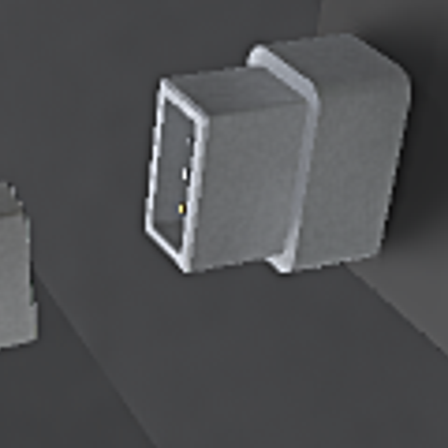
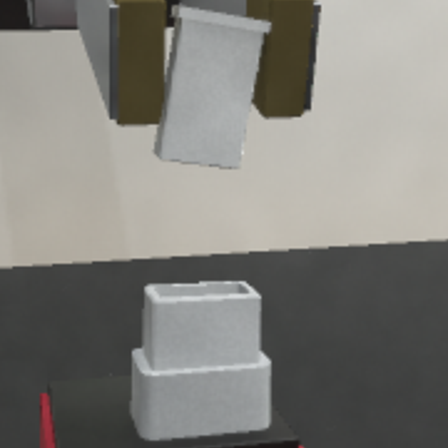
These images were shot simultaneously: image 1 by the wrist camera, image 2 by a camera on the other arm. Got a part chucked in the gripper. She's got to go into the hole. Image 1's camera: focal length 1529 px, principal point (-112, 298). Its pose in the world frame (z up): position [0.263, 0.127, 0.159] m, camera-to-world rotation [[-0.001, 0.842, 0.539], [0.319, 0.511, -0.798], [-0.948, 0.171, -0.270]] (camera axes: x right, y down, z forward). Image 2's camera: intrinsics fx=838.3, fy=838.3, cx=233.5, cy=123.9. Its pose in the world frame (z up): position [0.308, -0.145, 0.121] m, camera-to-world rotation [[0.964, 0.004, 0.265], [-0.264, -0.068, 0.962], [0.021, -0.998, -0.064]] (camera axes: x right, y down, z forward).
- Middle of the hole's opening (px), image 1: (172, 176)
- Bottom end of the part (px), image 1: (22, 260)
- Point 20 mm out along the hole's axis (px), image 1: (2, 205)
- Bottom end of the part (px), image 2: (195, 161)
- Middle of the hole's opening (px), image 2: (201, 290)
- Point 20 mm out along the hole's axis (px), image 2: (203, 178)
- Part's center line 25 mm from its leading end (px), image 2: (218, 29)
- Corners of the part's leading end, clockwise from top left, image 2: (152, 152), (231, 162), (240, 170), (158, 159)
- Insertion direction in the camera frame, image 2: [-0.02, 1.00, 0.06]
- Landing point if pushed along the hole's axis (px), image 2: (193, 276)
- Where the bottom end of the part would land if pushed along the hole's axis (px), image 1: (216, 226)
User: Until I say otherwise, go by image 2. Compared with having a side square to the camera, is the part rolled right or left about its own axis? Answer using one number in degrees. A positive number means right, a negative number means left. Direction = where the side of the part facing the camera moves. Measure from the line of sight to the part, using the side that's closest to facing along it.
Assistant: 14
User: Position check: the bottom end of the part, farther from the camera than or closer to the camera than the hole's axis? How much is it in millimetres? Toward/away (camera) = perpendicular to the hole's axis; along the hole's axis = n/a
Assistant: Farther, 9.9 mm
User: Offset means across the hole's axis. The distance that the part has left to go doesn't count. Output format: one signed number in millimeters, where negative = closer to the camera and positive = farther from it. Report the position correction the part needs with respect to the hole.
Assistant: -9.9
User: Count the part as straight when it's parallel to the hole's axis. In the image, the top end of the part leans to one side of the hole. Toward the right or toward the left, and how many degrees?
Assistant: Toward the right, 9°
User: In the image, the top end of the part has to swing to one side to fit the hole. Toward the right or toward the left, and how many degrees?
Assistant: Toward the left, 9°
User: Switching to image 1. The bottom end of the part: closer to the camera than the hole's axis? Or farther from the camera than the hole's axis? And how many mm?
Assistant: Closer, 8.0 mm
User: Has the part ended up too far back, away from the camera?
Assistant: No
